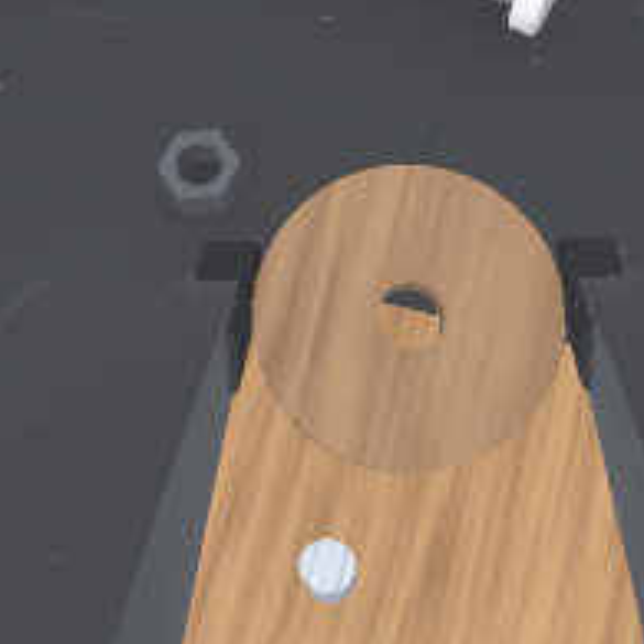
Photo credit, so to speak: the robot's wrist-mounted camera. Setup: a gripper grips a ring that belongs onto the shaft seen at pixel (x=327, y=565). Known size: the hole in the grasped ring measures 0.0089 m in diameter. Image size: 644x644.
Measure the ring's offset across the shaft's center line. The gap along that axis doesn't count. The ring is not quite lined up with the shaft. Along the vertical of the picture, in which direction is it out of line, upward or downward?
Upward
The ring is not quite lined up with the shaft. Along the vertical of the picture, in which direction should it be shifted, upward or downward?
Downward
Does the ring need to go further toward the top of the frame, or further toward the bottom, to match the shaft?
Further toward the bottom
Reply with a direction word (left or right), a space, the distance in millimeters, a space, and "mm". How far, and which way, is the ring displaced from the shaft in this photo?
right 10.3 mm
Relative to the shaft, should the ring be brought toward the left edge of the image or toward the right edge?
It should be brought toward the left edge.
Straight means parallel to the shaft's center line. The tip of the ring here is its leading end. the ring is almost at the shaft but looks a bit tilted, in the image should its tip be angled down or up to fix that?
its tip should be angled down.
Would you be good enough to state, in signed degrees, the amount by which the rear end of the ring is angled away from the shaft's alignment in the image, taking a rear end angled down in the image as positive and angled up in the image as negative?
+9°
